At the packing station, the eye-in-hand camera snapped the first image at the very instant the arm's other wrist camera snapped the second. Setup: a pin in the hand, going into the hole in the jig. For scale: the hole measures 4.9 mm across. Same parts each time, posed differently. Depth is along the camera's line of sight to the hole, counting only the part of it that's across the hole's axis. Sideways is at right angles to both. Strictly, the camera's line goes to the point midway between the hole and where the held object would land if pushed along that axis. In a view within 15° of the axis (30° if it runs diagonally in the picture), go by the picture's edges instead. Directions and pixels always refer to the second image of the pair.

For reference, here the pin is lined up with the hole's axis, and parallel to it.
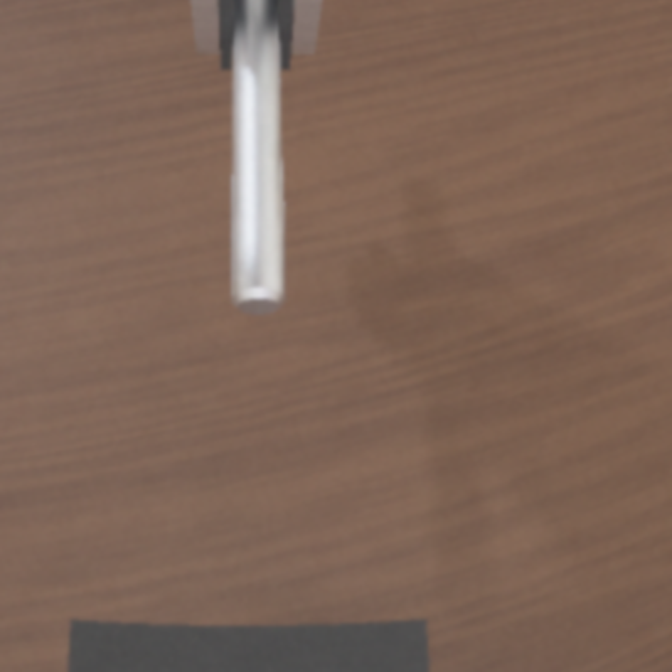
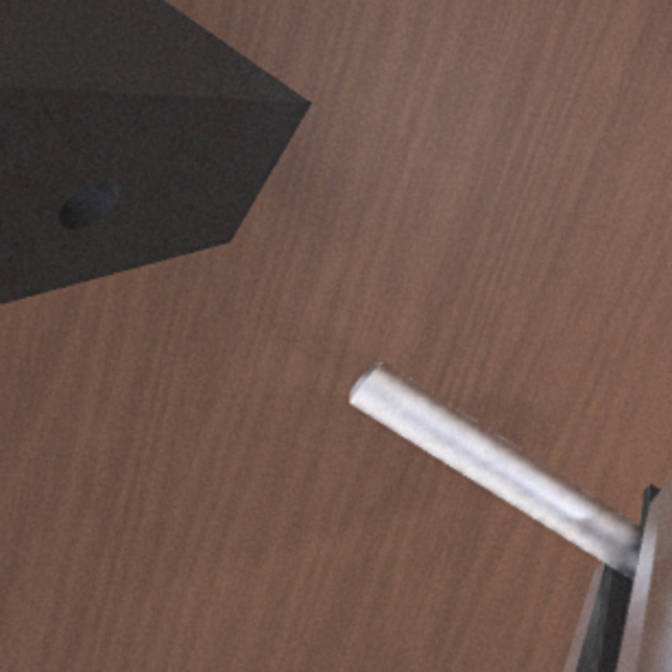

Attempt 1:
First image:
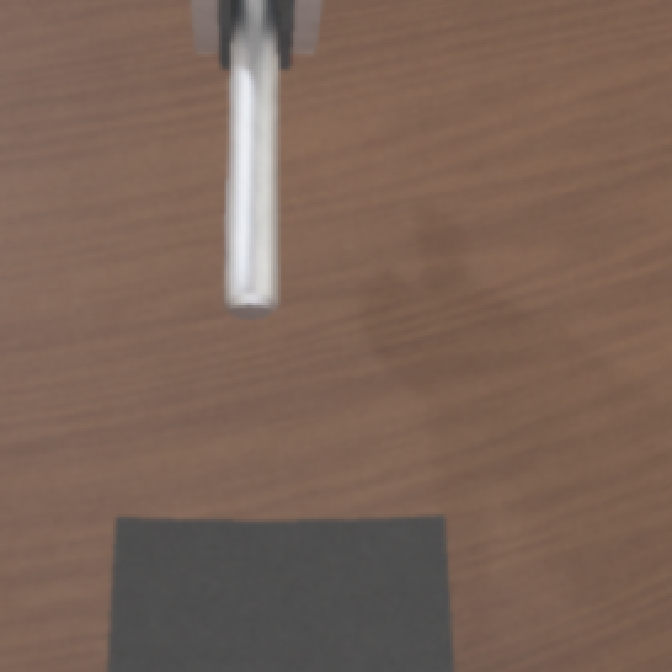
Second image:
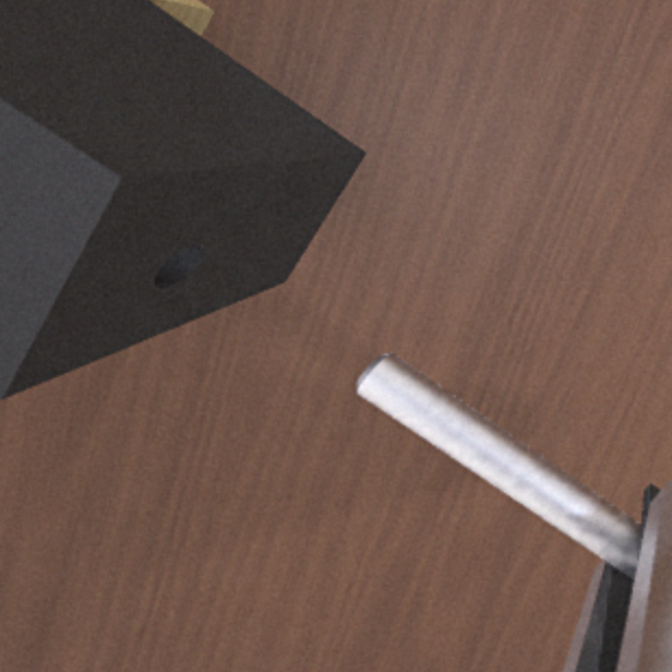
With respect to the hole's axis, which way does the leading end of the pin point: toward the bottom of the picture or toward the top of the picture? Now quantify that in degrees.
Up, 1°
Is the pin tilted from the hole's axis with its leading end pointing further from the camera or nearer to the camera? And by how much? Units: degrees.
Further, 1°
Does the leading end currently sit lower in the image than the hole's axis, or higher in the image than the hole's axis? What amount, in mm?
Higher, 1 mm
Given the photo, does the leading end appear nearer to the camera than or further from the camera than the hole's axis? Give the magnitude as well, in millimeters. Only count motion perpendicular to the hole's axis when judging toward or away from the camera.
Nearer, 3 mm

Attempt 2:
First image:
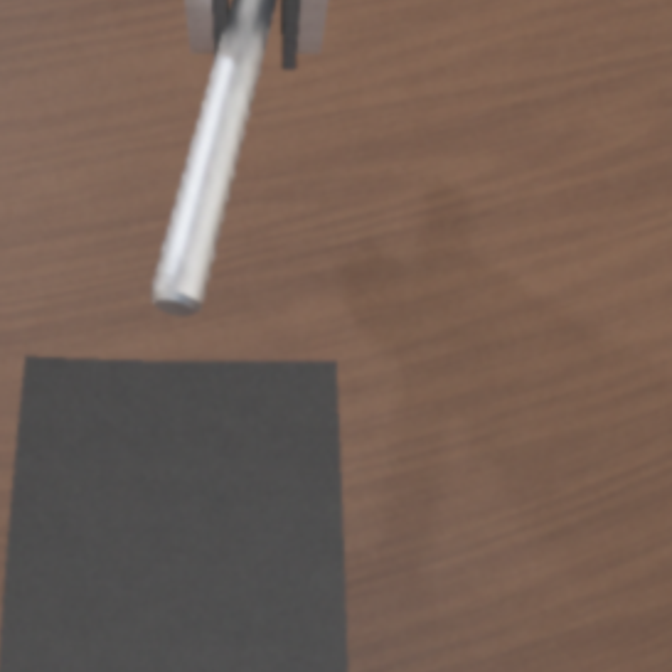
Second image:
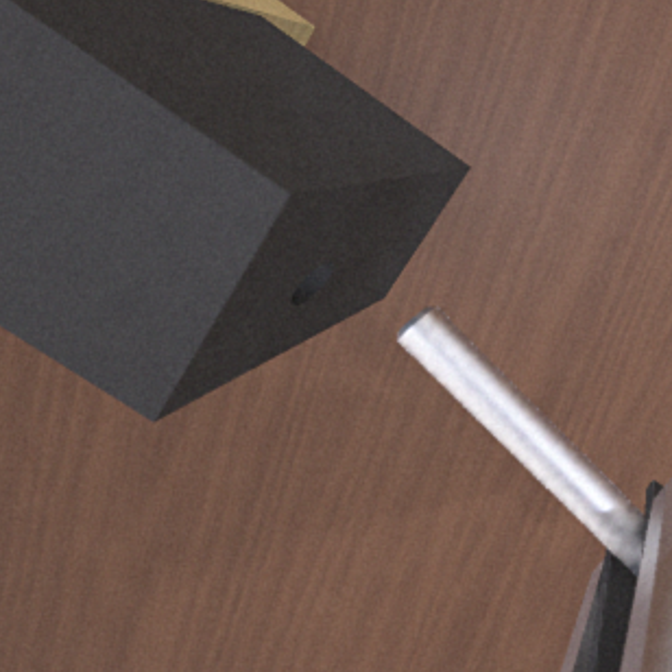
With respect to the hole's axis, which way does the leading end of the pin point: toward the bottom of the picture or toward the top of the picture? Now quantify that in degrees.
Up, 10°
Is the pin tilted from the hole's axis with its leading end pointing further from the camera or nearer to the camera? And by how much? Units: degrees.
Nearer, 6°
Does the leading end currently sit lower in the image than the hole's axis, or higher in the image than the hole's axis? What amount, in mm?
Higher, 2 mm

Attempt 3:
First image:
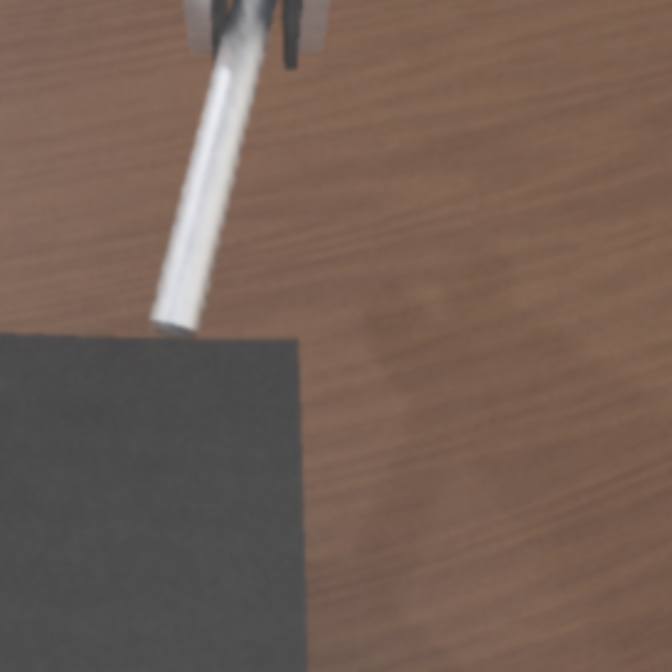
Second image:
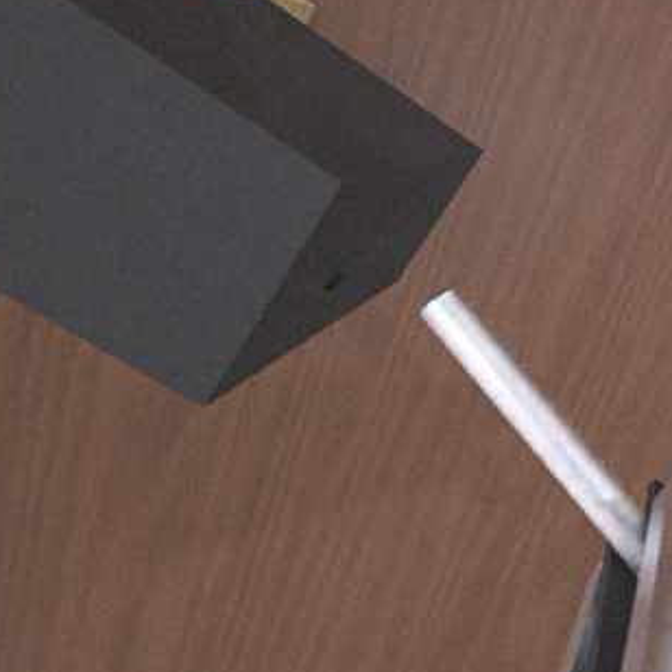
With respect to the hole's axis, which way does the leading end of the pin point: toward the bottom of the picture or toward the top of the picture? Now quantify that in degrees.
Up, 16°
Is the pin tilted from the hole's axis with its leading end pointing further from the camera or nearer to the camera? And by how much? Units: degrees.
Further, 5°
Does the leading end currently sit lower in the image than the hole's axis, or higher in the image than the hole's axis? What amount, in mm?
Higher, 2 mm
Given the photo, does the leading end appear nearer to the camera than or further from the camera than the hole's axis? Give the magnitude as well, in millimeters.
Further, 4 mm

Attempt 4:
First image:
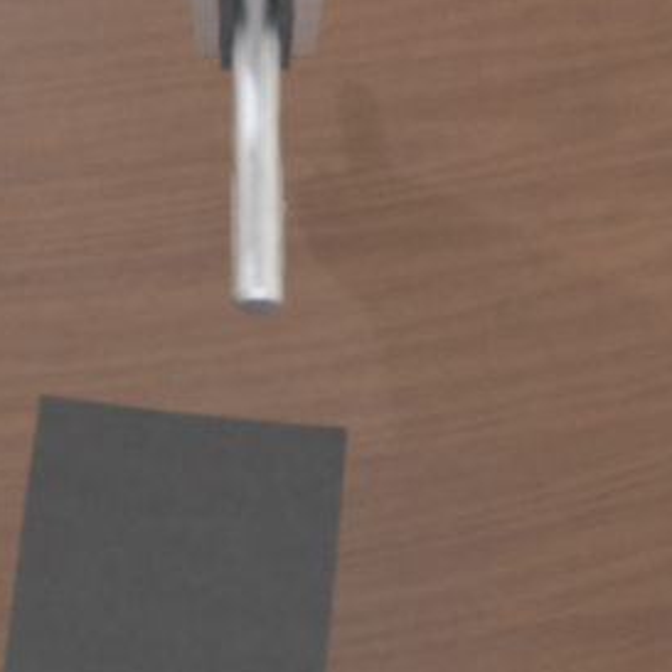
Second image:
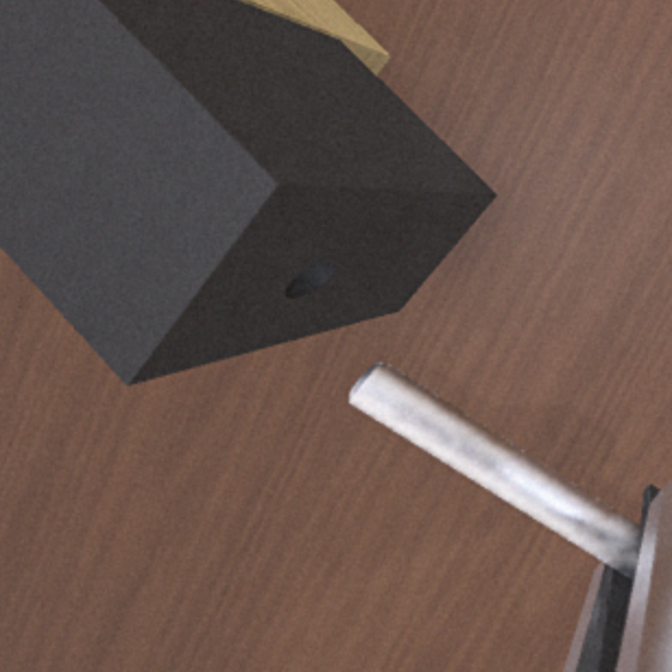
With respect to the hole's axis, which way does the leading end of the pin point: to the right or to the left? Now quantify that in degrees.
Left, 12°
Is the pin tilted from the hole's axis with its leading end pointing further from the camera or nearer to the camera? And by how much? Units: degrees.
Nearer, 7°
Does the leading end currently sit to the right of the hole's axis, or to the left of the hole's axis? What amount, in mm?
Left, 3 mm
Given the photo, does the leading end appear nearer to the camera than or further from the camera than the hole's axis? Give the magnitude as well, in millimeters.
Further, 1 mm
